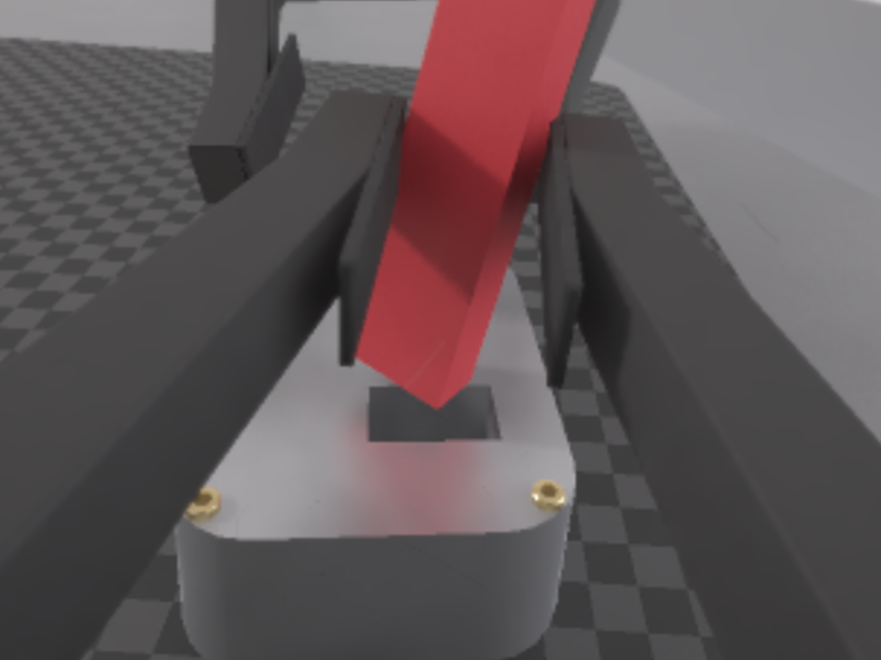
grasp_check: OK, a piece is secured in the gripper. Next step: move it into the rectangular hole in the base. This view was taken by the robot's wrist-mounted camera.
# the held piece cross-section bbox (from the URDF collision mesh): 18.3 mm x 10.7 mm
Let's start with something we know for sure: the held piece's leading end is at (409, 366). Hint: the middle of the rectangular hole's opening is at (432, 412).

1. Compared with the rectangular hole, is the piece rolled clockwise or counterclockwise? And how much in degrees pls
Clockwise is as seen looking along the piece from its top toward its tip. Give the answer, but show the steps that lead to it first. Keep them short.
Across its tip, its midline runs from (366, 339) to (454, 394)
Matched to the rectangular hole, that would run from (354, 357) to (461, 375)
So it's rolled about 36° clockwise
=> clockwise, 36 degrees

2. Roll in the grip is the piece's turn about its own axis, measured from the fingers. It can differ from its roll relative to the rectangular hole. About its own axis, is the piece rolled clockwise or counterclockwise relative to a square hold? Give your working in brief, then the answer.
Across its tip, its midline runs from (366, 339) to (454, 394)
Square in the fingers, that would run from (355, 352) to (462, 380)
So it's rolled about 28° clockwise
=> clockwise

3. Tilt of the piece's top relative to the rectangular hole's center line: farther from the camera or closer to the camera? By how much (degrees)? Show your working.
If it were straight, the piece would be seen about 53° from end-on
It's seen about 55° from end-on
Its top leans 55 - 53 = 2° farther from the camera, so its tip points closer to the camera
=> farther, 2 degrees

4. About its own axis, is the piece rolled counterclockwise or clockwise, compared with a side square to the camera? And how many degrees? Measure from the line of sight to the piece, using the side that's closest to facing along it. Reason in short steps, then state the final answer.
Across its tip, its midline runs from (366, 339) to (454, 394)
Square to the camera, that would run from (356, 350) to (461, 382)
So it's rolled about 25° clockwise
=> clockwise, 25 degrees

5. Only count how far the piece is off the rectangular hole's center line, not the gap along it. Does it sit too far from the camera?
Yes.

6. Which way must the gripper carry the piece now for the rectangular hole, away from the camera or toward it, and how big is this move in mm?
Toward the camera, 4.9 mm.

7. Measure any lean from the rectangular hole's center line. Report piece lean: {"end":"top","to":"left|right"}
{"end":"top","to":"right"}

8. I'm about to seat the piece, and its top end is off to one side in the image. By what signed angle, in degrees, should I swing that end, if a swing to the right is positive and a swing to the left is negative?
-11°

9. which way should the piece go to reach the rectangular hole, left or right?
right

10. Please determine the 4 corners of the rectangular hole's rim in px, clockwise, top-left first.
(368, 386), (490, 385), (501, 440), (367, 442)

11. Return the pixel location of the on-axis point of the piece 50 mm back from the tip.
(492, 83)

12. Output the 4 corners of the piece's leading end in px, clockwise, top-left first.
(346, 352), (384, 328), (470, 380), (437, 409)

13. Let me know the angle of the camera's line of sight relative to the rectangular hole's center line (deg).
50 degrees

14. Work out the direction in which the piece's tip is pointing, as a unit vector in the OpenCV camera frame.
[-0.26, 0.91, 0.32]

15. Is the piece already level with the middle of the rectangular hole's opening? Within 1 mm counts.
no

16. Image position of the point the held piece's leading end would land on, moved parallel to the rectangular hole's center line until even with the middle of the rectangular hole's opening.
(407, 391)
